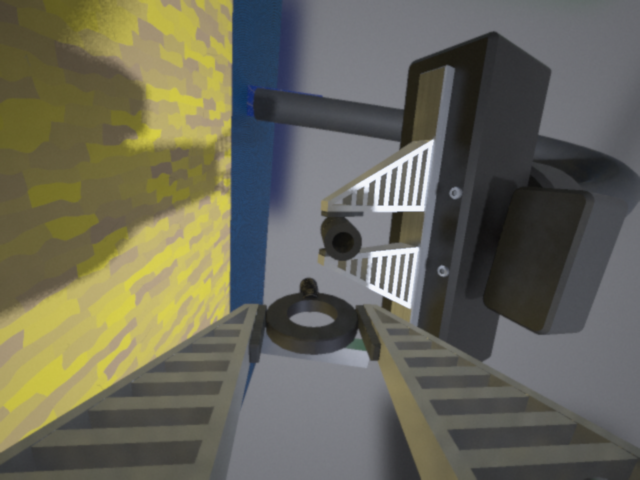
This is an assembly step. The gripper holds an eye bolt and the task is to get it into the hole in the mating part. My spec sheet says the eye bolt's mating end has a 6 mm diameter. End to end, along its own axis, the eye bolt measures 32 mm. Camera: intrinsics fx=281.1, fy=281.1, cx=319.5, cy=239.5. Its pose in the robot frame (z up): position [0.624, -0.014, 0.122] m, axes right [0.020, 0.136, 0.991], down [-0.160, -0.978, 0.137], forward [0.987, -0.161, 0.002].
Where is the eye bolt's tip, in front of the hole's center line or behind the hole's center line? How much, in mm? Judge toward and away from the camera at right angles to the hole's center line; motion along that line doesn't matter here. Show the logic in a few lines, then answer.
Tip at x=308, y=285, hole at x=343, y=242
Gap along the axis ≈ 0.5 mm
Pushed straight in, it lands at x=308, y=284
Its miss has a component of 33.2 px away from the viewer
Scale that way ≈ 2.94 px/mm
Offset = 33.2 / 2.94 = 11.3 mm
Answer: 11.3 mm behind
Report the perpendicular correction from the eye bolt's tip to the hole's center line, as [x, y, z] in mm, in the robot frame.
[0.0, 15.5, 9.2]
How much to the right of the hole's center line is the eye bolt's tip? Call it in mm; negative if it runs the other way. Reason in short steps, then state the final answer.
Tip at x=308, y=285, hole at x=343, y=242
Gap along the axis ≈ 0.5 mm
Pushed straight in, it lands at x=308, y=284
Its miss has a component of 43.4 px to the left
Scale that way ≈ 3.08 px/mm
Offset = 43.4 / 3.08 = 14.1 mm
Answer: -14.1
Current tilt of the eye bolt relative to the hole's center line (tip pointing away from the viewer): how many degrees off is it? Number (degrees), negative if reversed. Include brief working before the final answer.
If it were straight, the eye bolt would be seen about 22° from end-on
It's seen about 25° from end-on
Its rear end leans 25 - 22 = 3° away from the viewer, so its tip points toward the viewer
Answer: -3
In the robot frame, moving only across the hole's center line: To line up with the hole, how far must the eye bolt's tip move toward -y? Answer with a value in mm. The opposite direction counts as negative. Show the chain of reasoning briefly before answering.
Move to the right ≈ 14.1 mm, along [0.06, 0.35, 0.93]
Move away from the viewer ≈ -11.3 mm, along [0.07, -0.93, 0.35]
y: 14.1 × 0.35 + -11.3 × -0.93 = 15.4 mm
Answer: -15.4
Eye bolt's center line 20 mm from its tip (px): x=312, y=318
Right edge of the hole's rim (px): x=353, y=240
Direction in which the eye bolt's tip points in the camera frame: [-0.09, -0.27, 0.96]
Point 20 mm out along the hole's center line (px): x=353, y=260
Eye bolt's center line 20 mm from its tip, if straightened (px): x=309, y=314
